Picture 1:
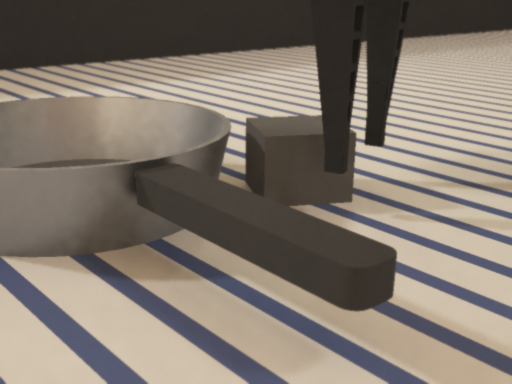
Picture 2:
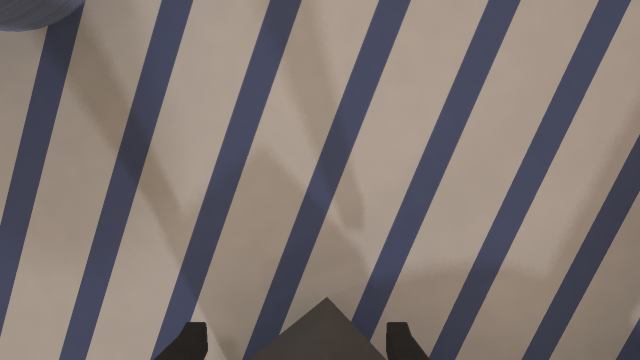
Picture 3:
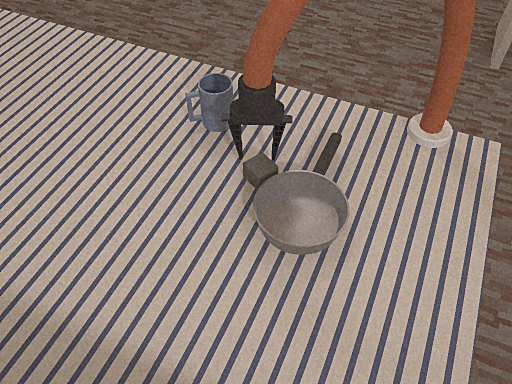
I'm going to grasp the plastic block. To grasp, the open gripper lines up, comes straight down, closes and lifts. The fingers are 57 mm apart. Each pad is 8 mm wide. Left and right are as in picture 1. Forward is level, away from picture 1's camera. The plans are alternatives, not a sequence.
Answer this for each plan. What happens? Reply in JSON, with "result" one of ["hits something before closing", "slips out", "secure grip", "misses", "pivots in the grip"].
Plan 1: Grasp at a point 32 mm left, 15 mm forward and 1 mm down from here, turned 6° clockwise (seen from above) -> {"result": "hits something before closing"}
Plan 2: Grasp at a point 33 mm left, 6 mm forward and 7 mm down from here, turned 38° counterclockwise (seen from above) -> {"result": "secure grip"}
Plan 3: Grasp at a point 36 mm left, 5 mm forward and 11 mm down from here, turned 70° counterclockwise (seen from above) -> {"result": "hits something before closing"}
